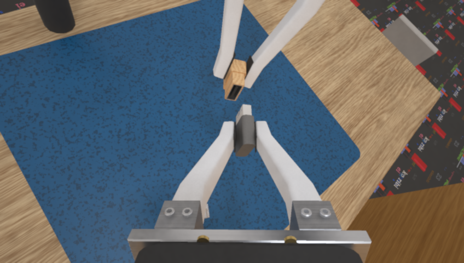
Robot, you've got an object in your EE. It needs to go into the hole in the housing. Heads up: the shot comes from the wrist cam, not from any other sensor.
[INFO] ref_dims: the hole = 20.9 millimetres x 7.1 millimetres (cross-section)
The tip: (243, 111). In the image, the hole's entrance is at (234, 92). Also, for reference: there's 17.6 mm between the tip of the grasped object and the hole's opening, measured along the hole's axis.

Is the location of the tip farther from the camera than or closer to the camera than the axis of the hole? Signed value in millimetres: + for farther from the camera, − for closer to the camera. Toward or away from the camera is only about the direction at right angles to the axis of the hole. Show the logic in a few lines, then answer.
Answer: Tip at (243, 111), hole at (234, 92)
Gap along the axis ≈ 17.6 mm
Pushed straight in, it lands at (243, 93)
Its miss has a component of 0.7 px farther from the camera
Scale that way ≈ 0.69 px/mm
Offset = 0.7 / 0.69 = 1.0 mm
=> 1.0
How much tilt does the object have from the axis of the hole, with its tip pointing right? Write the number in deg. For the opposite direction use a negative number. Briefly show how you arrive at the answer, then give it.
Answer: Tip at (243, 111)
30 mm back along its center line: (244, 145)
If it were straight, that would be at (243, 144)
The difference has a component of 1.3 px right
At about 1.31 px/mm, that's 1.3 / 1.31 = 1.0 mm
Its back end leans asin(1.0 / 30) = 2° that way, so its tip points left
=> -2
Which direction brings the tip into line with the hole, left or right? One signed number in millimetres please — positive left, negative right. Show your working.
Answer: Tip at (243, 111), hole at (234, 92)
Gap along the axis ≈ 17.6 mm
Pushed straight in, it lands at (243, 93)
Its miss has a component of 8.8 px right
Scale that way ≈ 1.18 px/mm
Offset = 8.8 / 1.18 = 7.5 mm
=> 7.5
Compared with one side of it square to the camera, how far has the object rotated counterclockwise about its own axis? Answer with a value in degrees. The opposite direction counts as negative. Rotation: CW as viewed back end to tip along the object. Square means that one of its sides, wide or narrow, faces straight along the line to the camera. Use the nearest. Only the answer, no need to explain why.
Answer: -18
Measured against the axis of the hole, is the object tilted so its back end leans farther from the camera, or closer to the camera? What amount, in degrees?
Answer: 1° farther
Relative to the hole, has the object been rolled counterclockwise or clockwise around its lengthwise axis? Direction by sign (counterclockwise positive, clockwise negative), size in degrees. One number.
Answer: 3
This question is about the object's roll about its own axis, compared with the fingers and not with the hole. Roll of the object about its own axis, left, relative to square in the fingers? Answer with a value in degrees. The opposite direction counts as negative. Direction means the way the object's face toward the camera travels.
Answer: -17
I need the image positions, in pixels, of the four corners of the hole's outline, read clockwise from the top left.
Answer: (233, 84), (242, 86), (234, 99), (226, 98)
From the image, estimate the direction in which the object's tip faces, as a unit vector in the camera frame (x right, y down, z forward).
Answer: [-0.02, -0.90, 0.44]
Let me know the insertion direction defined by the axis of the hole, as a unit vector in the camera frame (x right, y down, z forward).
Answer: [0.01, -0.89, 0.45]
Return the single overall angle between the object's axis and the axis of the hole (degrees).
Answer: 2
